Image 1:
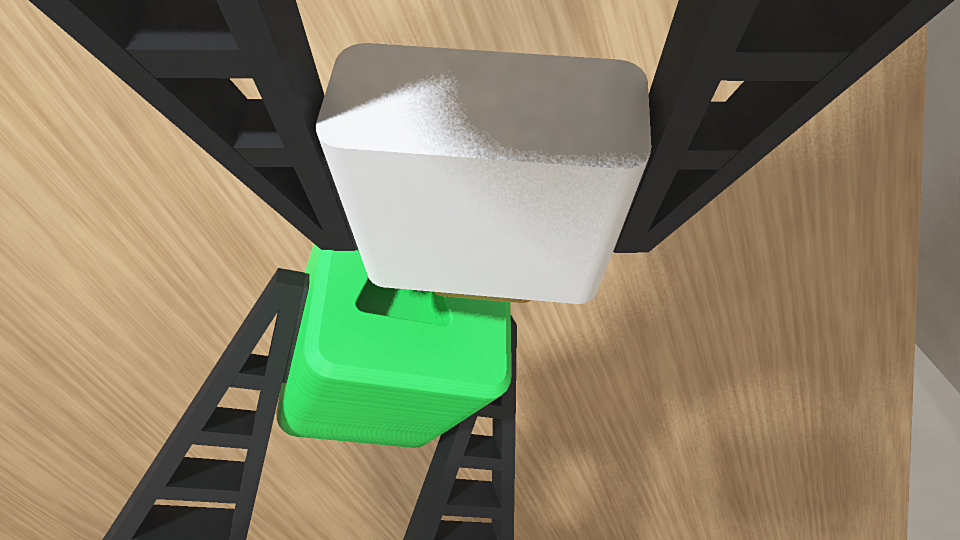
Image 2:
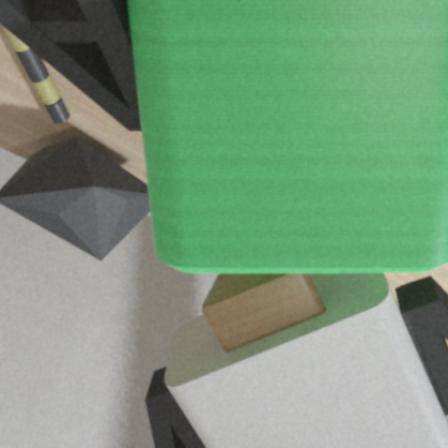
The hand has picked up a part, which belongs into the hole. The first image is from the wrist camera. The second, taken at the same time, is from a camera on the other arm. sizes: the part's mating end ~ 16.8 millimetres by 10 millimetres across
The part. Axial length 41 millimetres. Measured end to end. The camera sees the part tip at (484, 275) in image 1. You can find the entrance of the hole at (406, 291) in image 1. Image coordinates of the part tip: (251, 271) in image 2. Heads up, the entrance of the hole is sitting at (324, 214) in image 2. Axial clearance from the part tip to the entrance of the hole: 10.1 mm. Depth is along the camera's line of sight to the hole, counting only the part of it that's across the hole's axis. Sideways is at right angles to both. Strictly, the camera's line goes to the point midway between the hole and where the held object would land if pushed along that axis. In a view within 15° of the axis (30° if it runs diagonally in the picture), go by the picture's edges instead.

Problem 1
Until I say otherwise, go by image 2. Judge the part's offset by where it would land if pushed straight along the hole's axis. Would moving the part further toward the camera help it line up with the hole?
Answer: Yes
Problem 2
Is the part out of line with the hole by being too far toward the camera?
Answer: No
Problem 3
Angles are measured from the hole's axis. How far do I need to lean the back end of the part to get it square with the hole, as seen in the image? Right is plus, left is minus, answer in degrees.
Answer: -23°
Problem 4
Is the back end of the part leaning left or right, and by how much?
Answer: Right, 23°
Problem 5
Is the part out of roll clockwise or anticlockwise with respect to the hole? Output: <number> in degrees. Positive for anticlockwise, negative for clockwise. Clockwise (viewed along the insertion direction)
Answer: -5
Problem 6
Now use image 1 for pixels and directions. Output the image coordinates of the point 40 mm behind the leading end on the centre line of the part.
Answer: (485, 109)
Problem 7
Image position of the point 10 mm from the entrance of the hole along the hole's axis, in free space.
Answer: (423, 266)
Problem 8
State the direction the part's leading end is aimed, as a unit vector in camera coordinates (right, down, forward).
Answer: [0.00, 0.48, 0.88]
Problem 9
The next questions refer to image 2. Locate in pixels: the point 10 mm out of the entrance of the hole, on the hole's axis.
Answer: (324, 273)
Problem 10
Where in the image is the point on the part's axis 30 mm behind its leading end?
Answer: (325, 412)
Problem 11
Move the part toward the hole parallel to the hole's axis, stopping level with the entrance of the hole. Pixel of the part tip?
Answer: (249, 212)
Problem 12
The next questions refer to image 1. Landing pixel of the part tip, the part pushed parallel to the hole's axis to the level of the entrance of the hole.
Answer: (463, 298)
